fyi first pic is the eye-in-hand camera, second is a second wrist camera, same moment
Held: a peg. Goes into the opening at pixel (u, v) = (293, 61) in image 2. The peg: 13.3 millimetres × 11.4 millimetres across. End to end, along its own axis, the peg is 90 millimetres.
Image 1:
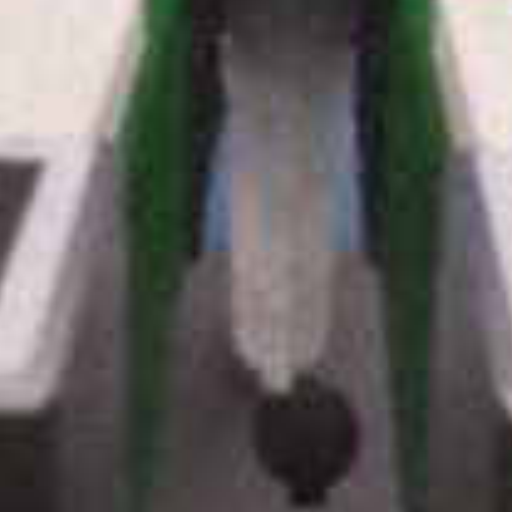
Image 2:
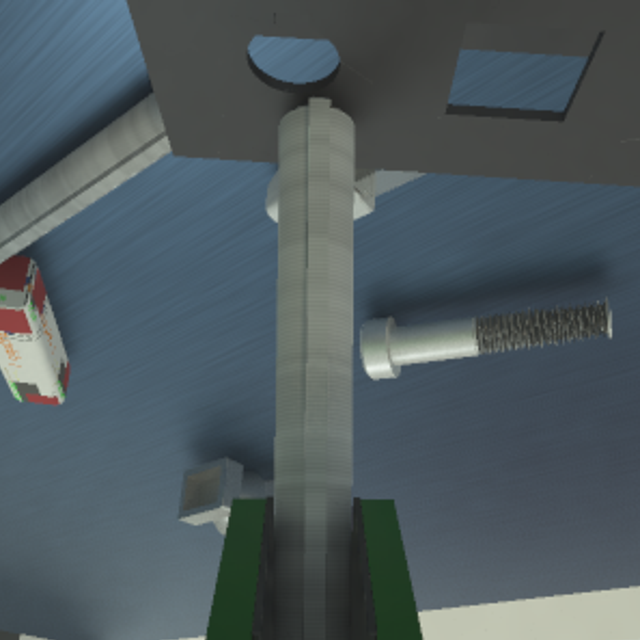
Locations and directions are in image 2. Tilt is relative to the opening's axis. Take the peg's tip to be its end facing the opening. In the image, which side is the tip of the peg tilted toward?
Left
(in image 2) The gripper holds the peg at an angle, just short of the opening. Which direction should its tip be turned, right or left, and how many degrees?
Right, 4 degrees
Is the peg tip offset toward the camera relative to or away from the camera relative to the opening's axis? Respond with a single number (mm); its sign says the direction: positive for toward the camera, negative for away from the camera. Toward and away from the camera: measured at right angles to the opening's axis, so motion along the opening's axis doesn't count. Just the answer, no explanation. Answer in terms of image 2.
-11.7
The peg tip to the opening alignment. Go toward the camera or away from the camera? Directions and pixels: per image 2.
Toward
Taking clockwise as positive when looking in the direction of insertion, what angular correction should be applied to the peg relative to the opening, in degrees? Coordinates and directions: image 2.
-4°
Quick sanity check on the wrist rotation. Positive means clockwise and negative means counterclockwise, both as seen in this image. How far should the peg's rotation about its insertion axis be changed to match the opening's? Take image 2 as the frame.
-4°
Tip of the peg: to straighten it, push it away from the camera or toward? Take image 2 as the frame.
Away
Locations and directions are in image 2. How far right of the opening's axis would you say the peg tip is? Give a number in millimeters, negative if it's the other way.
4.1
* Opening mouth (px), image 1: (307, 434)
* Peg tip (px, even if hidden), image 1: (280, 334)
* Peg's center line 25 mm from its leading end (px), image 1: (283, 228)
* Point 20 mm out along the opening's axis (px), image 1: (322, 375)
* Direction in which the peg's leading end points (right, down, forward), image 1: [-0.03, 0.64, 0.77]
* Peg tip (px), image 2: (317, 123)
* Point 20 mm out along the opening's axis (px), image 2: (282, 195)
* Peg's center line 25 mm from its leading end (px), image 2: (315, 284)
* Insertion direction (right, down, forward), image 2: [0.06, -0.99, 0.16]
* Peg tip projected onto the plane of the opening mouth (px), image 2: (317, 119)
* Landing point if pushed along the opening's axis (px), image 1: (280, 336)
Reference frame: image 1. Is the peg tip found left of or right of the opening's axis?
Left
